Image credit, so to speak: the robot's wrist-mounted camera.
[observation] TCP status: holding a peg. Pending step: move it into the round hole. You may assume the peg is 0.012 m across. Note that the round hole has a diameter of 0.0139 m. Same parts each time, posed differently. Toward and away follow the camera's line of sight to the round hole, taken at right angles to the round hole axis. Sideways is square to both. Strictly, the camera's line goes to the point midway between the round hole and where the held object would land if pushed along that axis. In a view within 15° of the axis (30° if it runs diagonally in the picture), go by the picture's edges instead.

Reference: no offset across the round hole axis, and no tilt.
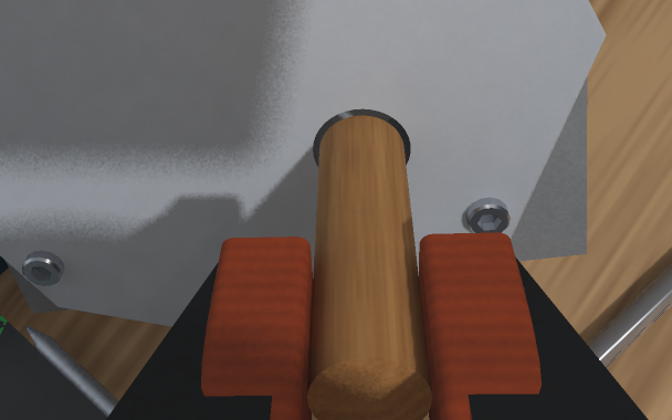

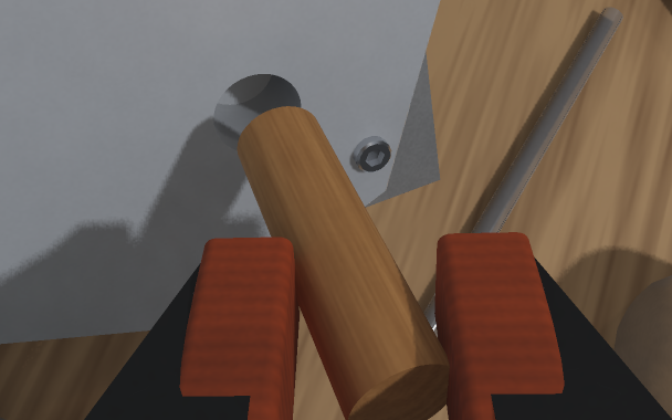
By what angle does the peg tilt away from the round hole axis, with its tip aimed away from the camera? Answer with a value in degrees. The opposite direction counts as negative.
-7.8
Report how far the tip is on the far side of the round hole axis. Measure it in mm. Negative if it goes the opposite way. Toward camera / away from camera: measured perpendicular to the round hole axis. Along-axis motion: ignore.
-2.6
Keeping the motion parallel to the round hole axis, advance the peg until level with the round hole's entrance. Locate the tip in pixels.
[256, 98]

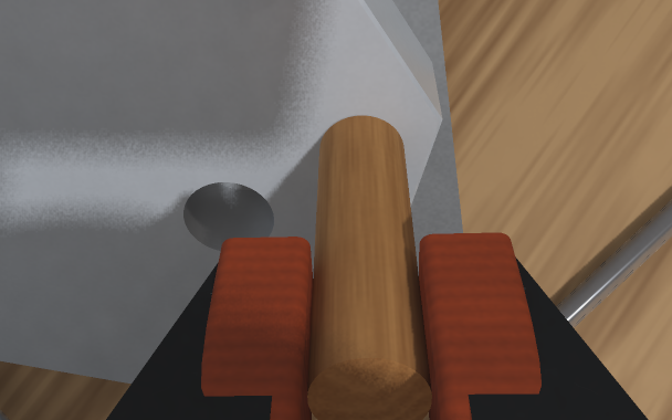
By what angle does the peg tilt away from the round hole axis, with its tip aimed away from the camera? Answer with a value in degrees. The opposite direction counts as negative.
0.1
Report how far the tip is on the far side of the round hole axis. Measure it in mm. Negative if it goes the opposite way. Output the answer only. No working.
-15.2
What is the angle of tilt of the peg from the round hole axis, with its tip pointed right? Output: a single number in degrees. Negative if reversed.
-0.4
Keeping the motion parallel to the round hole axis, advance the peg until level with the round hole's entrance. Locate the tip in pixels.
[361, 150]

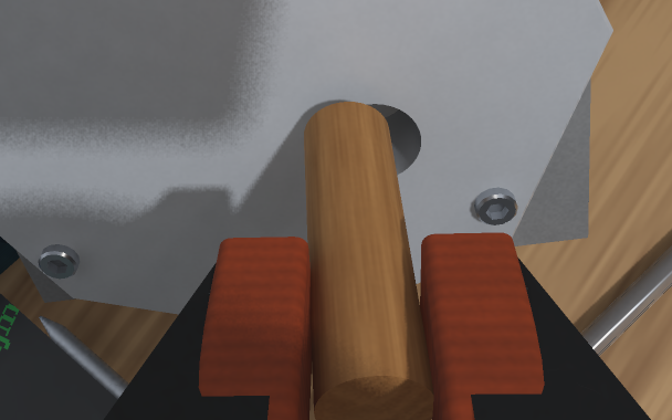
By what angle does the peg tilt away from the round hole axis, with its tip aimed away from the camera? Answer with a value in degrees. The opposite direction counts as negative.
-4.7
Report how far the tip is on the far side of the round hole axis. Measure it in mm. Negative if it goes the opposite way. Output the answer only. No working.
-3.7
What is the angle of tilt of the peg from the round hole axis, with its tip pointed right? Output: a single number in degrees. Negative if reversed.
-2.4
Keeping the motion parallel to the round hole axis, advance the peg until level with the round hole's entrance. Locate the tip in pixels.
[346, 124]

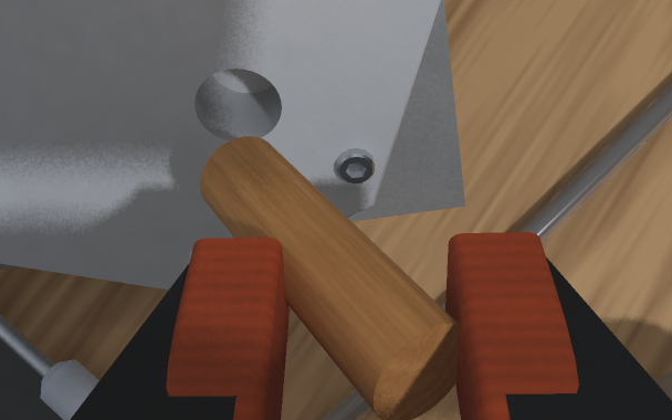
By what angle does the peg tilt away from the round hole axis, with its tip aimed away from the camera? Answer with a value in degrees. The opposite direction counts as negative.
9.7
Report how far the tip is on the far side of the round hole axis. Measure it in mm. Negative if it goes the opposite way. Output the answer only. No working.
-0.5
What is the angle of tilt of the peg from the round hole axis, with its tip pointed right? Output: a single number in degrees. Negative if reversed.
-29.9
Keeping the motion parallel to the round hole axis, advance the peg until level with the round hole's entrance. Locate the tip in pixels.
[249, 105]

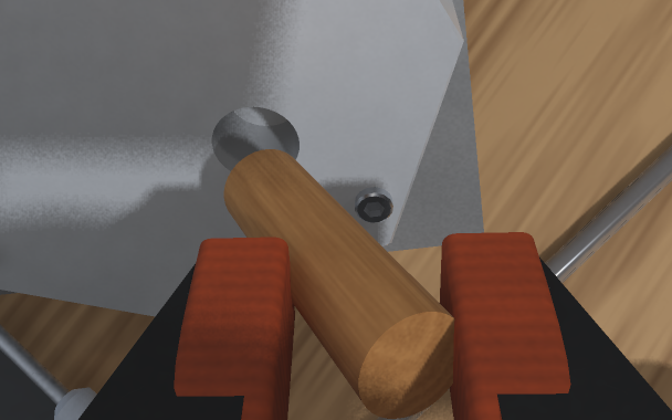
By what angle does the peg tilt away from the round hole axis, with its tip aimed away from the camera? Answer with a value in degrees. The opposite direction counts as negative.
15.8
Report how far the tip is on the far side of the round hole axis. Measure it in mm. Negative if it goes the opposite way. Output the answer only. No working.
-1.8
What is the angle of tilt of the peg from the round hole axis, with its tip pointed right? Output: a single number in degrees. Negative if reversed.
-23.7
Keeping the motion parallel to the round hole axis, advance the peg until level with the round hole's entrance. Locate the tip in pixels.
[271, 137]

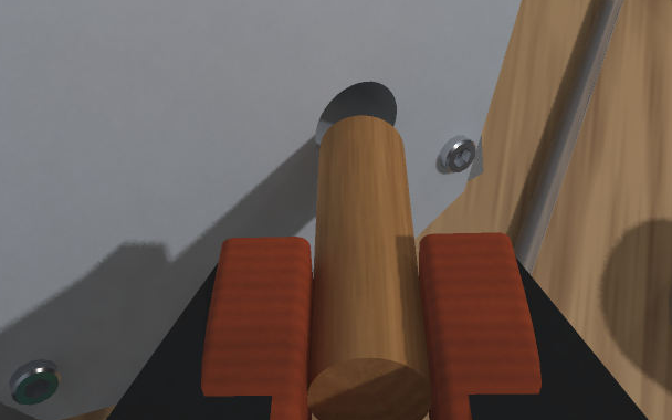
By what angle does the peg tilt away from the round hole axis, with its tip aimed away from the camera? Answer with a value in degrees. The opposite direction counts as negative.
20.4
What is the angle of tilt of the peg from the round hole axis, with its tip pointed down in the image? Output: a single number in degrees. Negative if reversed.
-24.6
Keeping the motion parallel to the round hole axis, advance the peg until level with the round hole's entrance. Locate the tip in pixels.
[349, 139]

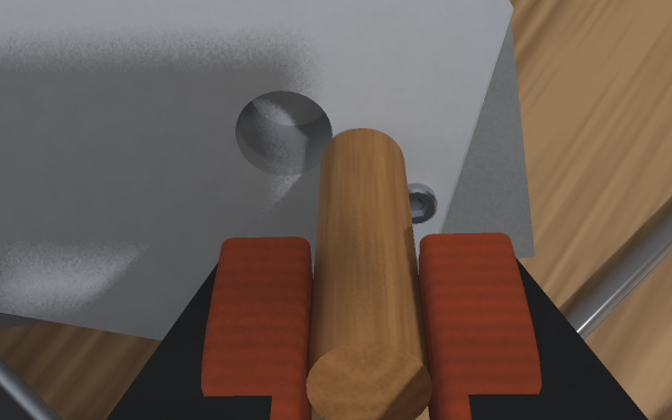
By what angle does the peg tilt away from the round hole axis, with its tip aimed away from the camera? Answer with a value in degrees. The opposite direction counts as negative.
0.0
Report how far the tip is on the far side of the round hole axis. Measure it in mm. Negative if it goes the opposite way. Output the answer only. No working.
3.6
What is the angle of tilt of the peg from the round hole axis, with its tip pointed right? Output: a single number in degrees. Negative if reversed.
0.0
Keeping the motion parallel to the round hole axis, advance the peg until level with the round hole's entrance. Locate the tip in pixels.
[362, 161]
